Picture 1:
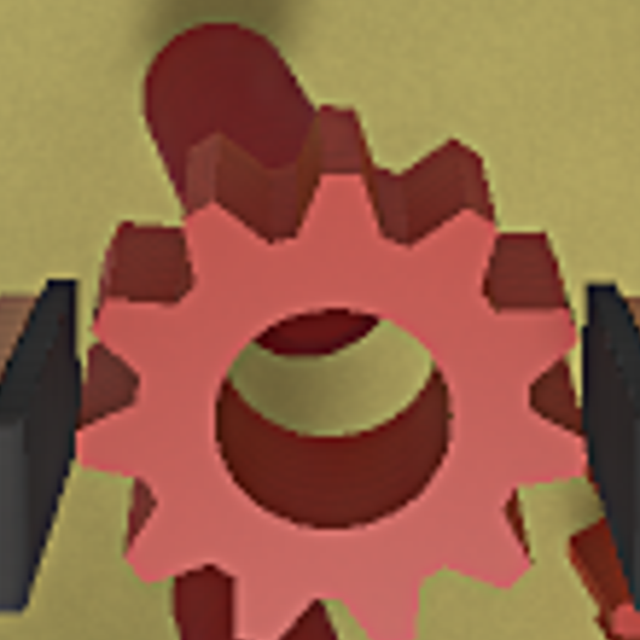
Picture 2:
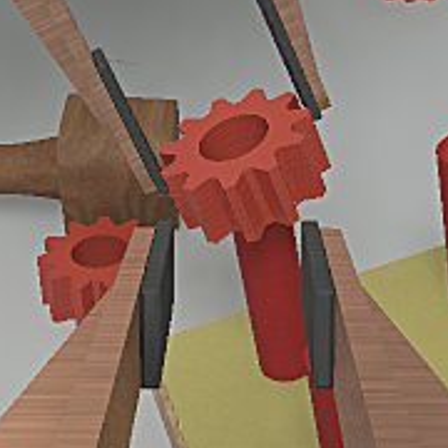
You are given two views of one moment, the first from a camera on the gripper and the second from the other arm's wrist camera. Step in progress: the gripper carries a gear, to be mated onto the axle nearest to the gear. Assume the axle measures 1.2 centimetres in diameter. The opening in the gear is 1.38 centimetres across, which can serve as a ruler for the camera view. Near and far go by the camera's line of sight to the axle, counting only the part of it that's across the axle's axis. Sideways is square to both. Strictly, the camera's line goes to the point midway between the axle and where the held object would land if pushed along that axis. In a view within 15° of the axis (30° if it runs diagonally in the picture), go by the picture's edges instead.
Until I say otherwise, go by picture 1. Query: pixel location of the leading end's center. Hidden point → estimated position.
[329, 334]

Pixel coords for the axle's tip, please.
[317, 283]

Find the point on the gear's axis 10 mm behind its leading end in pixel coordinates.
[332, 399]

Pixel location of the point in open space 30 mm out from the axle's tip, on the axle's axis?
[427, 491]

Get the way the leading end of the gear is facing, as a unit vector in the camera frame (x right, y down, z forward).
[-0.03, -0.25, 0.97]

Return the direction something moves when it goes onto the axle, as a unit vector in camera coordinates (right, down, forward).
[-0.21, -0.25, 0.94]

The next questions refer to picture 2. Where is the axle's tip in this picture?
[258, 205]

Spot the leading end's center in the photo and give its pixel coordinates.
[256, 189]

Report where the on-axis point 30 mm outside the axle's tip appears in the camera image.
[233, 72]

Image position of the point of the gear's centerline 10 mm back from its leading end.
[238, 149]

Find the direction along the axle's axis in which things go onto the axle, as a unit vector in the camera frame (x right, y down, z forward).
[0.15, 0.86, 0.49]

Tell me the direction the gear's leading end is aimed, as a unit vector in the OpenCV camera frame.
[0.33, 0.80, 0.50]

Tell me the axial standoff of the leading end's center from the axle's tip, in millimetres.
4.6 mm

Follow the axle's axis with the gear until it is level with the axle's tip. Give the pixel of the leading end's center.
[259, 209]

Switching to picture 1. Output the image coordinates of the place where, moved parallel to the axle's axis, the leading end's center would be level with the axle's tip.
[314, 306]

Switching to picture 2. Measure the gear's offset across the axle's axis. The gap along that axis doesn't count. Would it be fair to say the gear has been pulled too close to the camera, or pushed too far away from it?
pulled

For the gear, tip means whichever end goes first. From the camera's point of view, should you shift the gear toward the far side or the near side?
The far side

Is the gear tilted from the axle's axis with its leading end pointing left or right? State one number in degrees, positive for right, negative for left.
+11

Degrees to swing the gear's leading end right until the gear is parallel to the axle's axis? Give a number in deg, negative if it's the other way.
-11
